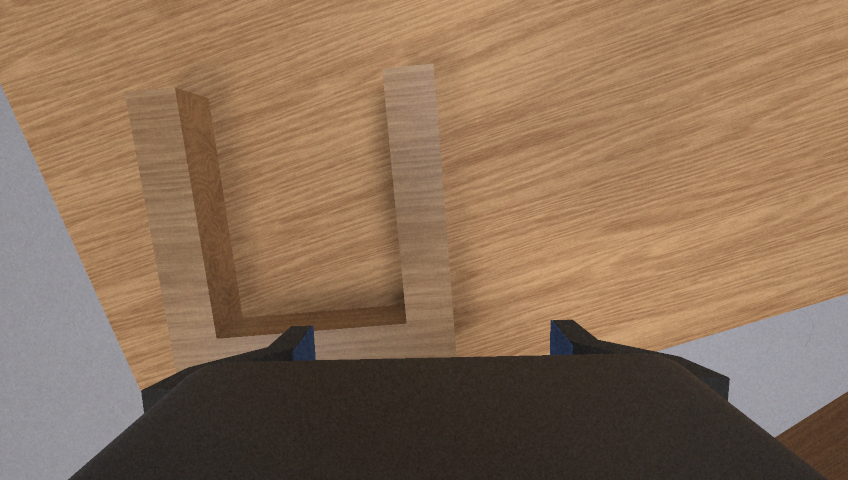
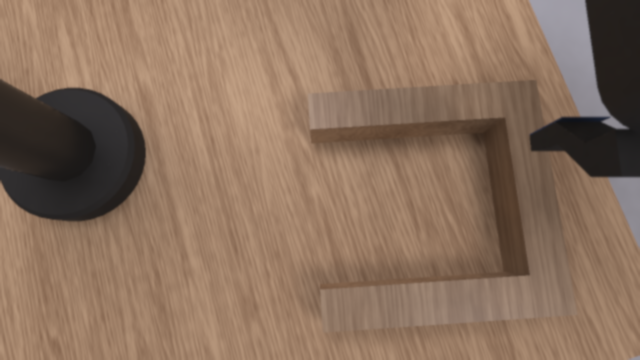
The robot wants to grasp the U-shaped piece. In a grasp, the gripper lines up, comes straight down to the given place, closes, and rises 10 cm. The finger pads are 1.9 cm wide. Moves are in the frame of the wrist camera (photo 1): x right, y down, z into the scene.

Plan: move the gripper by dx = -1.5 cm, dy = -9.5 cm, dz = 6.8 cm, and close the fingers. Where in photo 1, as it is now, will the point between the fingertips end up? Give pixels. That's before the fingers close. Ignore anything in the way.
(399, 130)

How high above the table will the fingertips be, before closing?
1.3 cm

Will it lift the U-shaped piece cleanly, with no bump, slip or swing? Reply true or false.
true

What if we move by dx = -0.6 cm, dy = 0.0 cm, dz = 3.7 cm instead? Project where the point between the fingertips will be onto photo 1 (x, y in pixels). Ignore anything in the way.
(418, 328)

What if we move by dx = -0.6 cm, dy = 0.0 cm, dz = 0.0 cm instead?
(415, 348)
